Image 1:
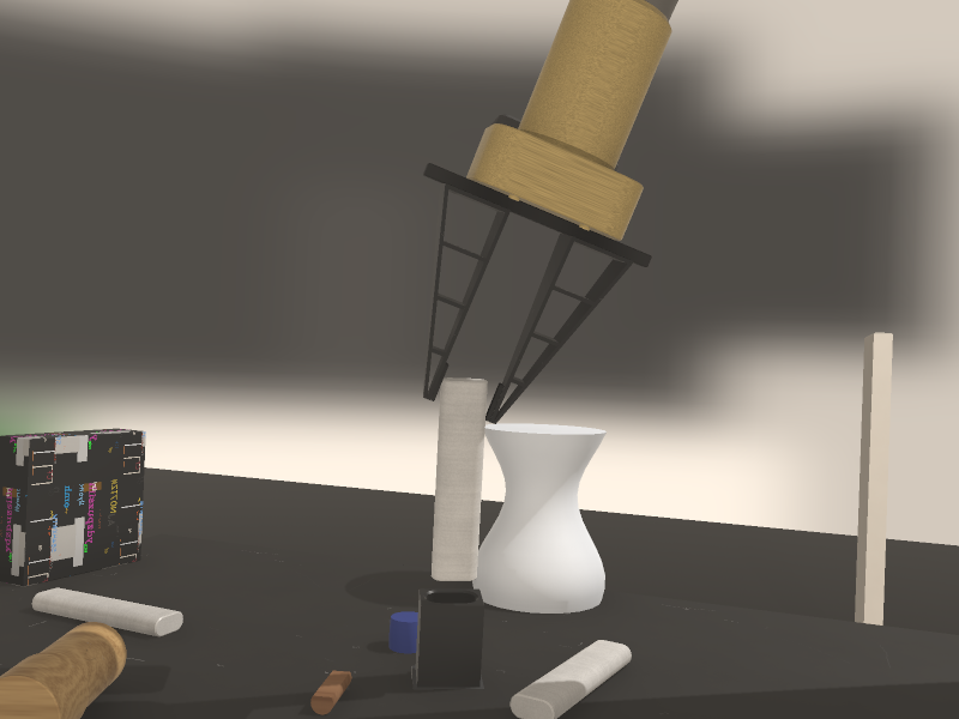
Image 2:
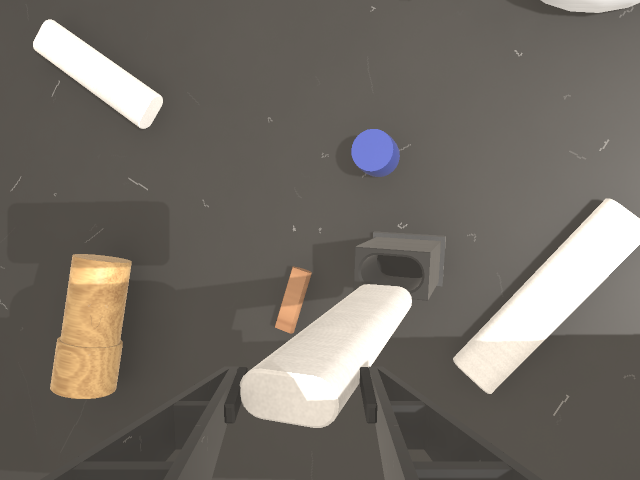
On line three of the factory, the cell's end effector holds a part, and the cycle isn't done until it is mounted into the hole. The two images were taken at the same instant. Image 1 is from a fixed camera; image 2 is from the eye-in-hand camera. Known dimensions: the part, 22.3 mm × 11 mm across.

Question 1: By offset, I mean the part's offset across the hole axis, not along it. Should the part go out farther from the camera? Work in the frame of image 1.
Yes

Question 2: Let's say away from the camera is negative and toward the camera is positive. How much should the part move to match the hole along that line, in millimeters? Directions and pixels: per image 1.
-7.8 mm

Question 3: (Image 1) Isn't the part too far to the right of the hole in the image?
Yes

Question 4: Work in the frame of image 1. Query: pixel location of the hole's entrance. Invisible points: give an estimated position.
[451, 596]

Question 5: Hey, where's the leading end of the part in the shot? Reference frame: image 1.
[454, 577]

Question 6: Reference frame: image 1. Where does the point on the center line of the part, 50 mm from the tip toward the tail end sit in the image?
[459, 477]

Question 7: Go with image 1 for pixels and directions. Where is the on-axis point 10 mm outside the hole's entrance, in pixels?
[452, 577]

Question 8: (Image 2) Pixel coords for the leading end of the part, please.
[383, 298]

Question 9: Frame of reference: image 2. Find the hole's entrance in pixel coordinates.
[390, 273]

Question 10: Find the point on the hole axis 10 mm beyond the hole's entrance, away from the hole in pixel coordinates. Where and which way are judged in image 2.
[385, 277]

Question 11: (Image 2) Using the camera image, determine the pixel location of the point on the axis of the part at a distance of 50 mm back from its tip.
[348, 335]

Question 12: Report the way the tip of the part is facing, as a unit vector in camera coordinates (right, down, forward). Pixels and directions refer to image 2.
[0.32, -0.10, 0.94]

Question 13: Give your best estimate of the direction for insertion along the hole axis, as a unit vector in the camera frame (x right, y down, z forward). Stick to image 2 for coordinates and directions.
[0.32, -0.10, 0.94]

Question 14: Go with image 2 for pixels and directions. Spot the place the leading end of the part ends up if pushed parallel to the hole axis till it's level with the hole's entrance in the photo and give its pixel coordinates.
[389, 292]

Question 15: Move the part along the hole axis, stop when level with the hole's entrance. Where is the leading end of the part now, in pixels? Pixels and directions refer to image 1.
[452, 602]

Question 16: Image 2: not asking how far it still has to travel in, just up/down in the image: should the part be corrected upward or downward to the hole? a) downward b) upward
b

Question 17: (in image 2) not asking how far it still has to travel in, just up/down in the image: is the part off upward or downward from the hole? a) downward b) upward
a
